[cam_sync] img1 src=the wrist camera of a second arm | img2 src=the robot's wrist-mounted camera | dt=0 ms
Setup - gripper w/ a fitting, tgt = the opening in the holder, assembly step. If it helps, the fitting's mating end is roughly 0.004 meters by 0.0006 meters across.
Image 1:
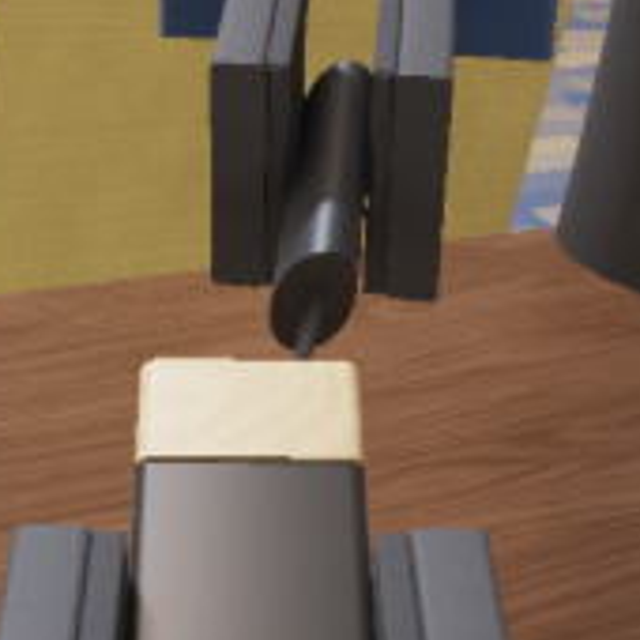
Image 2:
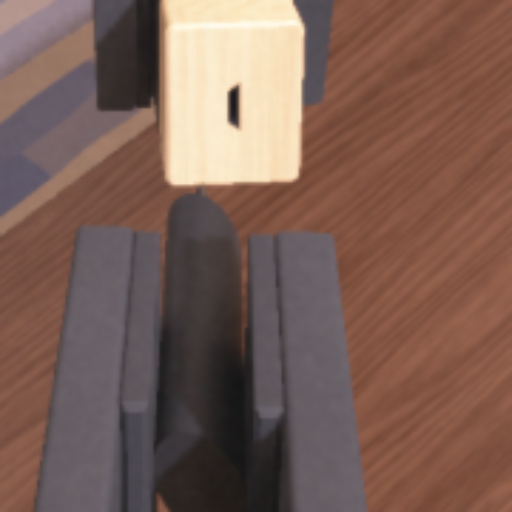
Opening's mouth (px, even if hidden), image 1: (249, 448)
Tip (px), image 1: (305, 363)
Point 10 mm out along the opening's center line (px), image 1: (249, 332)
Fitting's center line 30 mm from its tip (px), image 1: (335, 125)
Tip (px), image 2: (205, 193)
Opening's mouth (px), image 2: (234, 106)
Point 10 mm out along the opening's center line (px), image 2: (248, 156)
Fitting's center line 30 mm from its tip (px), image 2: (200, 454)
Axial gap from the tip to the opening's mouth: 10.3 mm
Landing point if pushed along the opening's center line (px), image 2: (193, 139)
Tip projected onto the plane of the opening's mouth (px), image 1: (309, 482)
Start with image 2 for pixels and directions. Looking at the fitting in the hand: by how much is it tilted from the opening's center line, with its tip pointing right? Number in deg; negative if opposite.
8
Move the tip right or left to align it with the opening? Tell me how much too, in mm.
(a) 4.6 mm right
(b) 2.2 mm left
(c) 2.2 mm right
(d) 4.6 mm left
a
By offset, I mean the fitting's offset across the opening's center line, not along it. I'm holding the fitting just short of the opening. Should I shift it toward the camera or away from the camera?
I should shift it toward the camera.
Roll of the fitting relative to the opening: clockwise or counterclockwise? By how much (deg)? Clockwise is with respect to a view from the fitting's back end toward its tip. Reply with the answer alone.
Counterclockwise, 19°
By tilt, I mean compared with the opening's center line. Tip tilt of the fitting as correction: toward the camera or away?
As correction, the tip should be tilted 5° away from the camera.
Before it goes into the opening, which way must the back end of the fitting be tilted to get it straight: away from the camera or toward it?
The back end must be tilted 5° toward the camera.
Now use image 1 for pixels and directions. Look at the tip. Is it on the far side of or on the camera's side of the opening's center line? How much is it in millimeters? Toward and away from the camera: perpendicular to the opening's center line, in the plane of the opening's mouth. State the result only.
Far side, 3.5 mm
